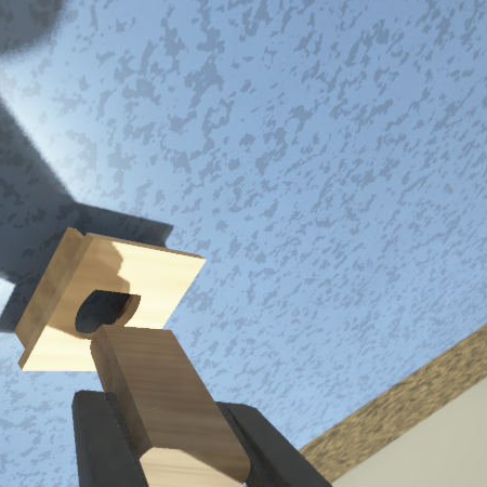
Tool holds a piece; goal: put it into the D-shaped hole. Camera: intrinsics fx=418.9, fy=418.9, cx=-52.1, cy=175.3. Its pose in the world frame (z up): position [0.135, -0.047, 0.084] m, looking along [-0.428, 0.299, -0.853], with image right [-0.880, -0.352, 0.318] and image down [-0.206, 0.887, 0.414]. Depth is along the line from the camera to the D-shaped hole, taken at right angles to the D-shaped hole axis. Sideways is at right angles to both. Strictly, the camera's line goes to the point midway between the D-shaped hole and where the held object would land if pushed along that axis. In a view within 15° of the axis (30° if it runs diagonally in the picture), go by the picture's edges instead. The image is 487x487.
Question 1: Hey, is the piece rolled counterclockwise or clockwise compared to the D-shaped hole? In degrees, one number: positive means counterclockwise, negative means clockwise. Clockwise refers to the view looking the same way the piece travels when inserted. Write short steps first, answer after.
Across its tip, its midline runs from (90, 341) to (172, 348)
Matched to the D-shaped hole, that would run from (95, 332) to (167, 357)
So it's rolled about 18° counterclockwise
=> 18
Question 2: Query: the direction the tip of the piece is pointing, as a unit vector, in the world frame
[-0.36, -0.08, -0.93]
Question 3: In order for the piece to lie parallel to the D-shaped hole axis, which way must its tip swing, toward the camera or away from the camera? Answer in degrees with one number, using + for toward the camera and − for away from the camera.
16
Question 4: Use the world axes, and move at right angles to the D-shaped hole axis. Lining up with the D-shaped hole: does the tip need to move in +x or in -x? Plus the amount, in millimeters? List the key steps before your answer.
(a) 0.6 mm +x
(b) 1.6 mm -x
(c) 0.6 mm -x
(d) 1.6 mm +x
Move right ≈ 1.9 mm, along [-0.48, -0.88, 0.00]
Move away from the camera ≈ -2.8 mm, along [-0.88, 0.48, 0.00]
x: 1.9 × -0.48 + -2.8 × -0.88 = 1.6 mm
=> d
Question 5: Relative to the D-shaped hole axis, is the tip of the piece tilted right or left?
Right
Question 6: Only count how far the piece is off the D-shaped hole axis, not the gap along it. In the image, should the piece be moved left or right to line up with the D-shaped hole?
Right
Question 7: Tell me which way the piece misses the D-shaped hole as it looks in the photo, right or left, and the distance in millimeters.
Left, 1.9 millimeters
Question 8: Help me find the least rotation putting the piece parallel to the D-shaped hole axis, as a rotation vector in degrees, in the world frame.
[5, -21, 0]
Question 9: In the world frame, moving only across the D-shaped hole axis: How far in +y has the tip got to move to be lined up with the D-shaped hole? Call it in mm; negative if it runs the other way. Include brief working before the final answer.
Move right ≈ 1.9 mm, along [-0.48, -0.88, 0.00]
Move away from the camera ≈ -2.8 mm, along [-0.88, 0.48, 0.00]
y: 1.9 × -0.88 + -2.8 × 0.48 = -3.0 mm
=> -3.0
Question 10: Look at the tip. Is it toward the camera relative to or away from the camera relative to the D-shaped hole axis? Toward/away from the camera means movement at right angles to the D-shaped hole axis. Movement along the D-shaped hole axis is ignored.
Away
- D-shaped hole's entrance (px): (108, 310)
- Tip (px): (131, 345)
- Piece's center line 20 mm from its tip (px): (162, 411)
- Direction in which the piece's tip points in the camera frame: [0.05, -0.39, 0.92]
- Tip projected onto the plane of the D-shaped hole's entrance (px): (107, 318)
